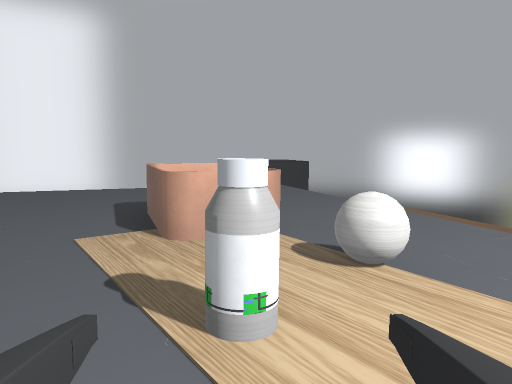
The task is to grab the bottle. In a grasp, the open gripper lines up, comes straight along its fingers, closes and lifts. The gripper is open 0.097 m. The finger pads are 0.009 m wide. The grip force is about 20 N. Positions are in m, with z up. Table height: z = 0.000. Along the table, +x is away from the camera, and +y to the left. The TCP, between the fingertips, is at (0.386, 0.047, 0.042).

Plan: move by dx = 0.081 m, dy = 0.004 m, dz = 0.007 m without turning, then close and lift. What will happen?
It's held firmly, and lifts cleanly.
